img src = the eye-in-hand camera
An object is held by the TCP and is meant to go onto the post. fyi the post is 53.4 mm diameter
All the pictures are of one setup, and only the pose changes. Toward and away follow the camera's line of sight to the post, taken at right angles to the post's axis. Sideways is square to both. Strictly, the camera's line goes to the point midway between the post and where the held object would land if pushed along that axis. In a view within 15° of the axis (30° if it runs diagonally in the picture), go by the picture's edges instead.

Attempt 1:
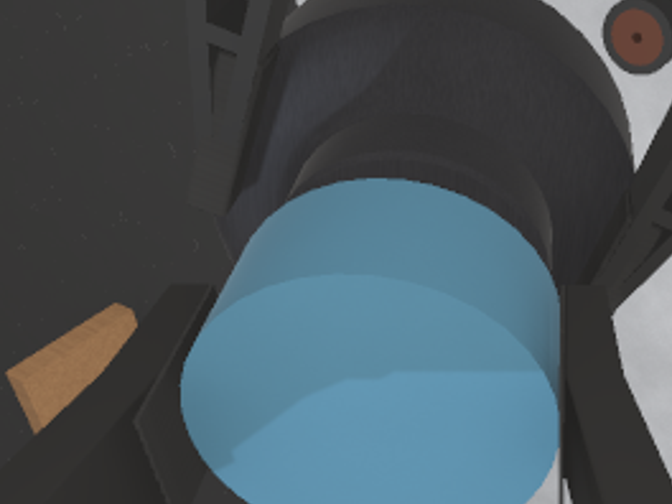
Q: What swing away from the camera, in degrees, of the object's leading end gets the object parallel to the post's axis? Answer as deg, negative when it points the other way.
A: 0
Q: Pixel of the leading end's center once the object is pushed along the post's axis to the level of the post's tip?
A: (410, 280)
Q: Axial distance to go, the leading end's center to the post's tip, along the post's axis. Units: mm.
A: 12.8 mm

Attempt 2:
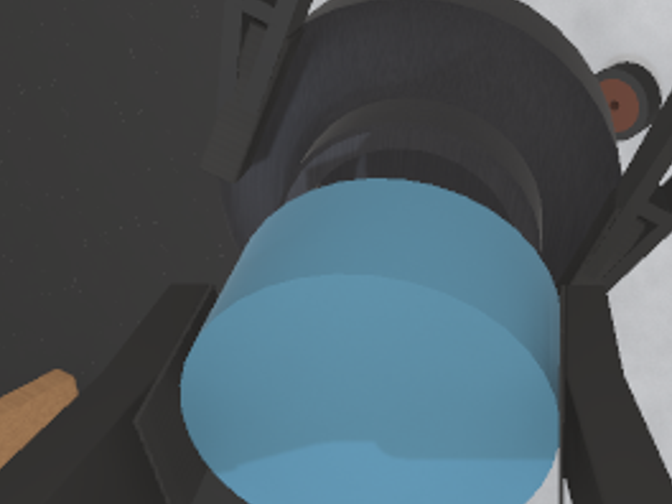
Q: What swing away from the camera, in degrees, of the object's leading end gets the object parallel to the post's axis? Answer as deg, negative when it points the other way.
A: 6
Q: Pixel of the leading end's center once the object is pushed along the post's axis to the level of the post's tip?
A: (419, 259)
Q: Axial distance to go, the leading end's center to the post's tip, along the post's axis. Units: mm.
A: 24.2 mm

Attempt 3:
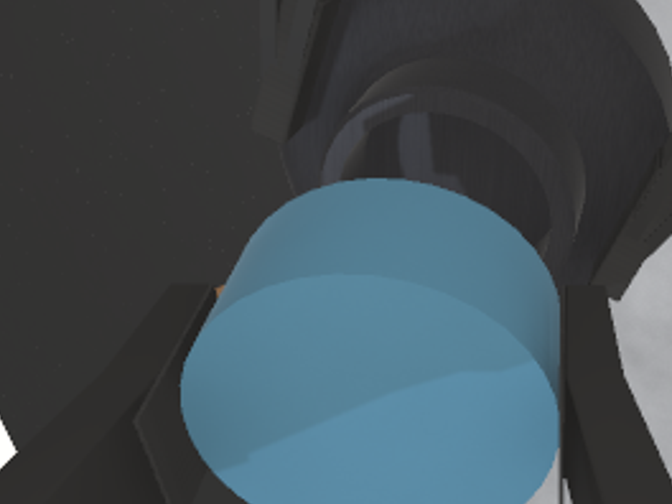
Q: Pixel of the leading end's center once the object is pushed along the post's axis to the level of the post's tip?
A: (443, 236)
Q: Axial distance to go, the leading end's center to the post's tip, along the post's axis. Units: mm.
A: 29.6 mm

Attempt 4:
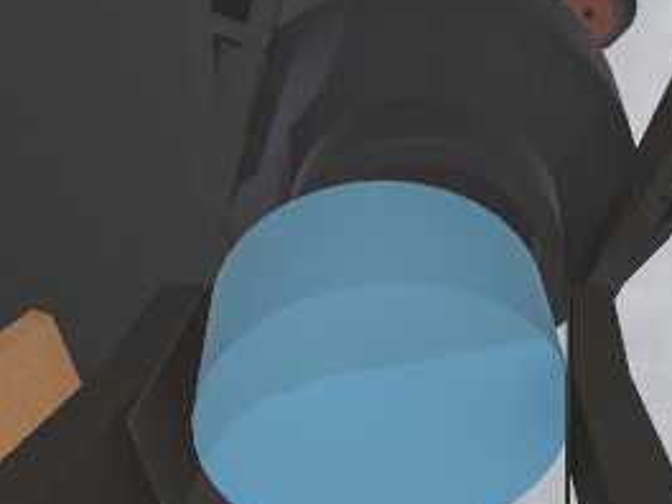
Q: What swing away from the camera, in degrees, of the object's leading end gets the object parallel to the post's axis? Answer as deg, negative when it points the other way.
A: 0
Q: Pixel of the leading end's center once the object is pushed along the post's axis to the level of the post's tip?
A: (389, 275)
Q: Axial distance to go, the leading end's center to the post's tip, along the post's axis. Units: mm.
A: 13.6 mm

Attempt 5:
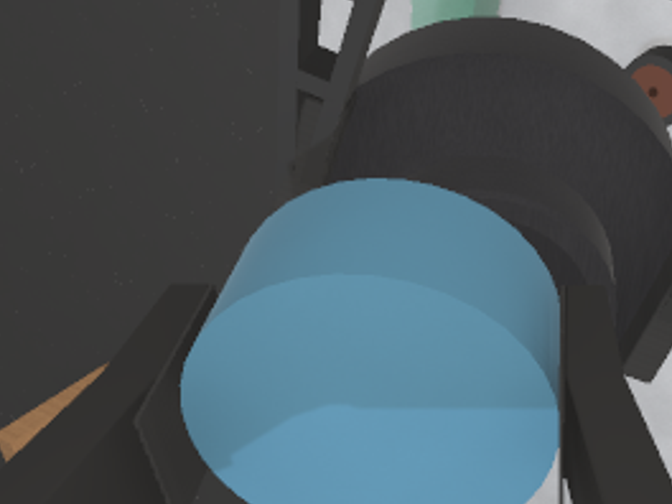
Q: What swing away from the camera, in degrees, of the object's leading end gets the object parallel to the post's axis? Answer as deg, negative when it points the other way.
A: 4
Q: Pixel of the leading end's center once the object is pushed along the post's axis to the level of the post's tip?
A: (410, 283)
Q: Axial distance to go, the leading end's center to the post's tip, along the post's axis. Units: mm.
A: 12.9 mm

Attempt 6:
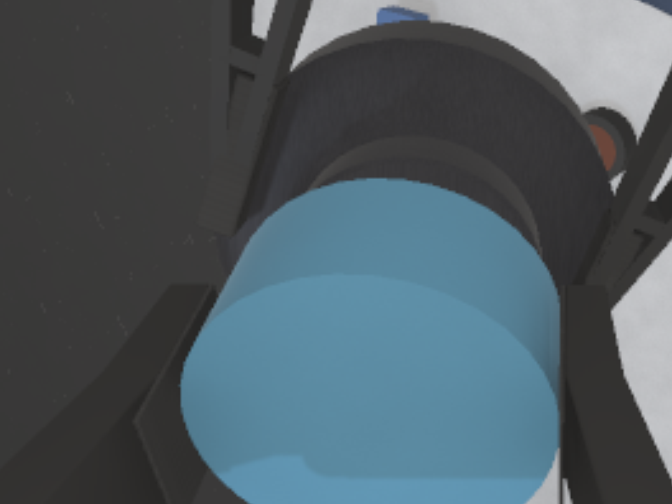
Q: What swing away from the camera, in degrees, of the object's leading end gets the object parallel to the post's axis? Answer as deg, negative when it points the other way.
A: 12
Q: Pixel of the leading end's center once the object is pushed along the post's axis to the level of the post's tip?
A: (411, 273)
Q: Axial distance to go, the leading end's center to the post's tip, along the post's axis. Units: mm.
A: 21.3 mm

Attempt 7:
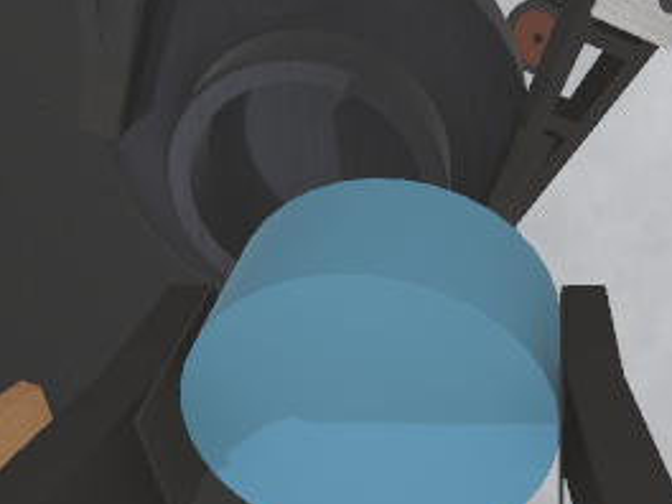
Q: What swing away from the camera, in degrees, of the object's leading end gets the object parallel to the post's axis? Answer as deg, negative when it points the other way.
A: 5
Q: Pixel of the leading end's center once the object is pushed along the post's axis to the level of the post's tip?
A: (408, 251)
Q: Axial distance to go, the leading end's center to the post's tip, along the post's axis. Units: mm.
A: 25.8 mm

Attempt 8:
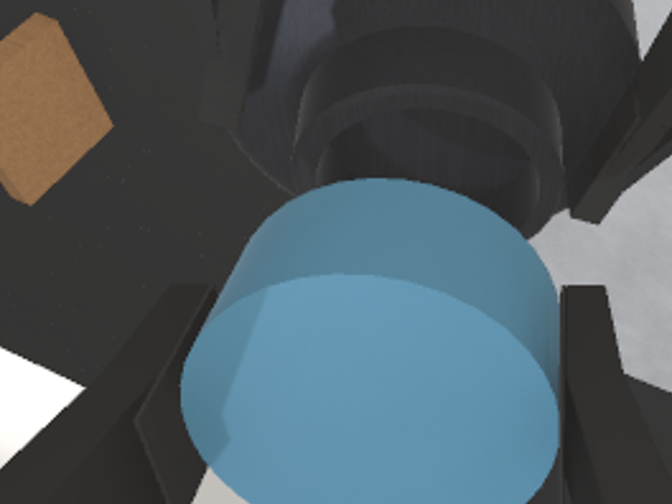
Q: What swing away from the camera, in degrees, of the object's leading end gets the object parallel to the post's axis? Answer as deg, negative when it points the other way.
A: -19
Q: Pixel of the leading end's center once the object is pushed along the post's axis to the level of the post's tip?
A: (408, 189)
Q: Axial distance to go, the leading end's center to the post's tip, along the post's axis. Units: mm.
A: 31.1 mm
